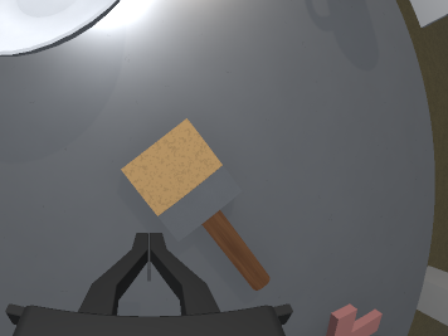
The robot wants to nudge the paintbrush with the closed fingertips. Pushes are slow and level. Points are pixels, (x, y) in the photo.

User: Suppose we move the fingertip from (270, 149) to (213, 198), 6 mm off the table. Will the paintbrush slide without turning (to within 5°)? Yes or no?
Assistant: Yes
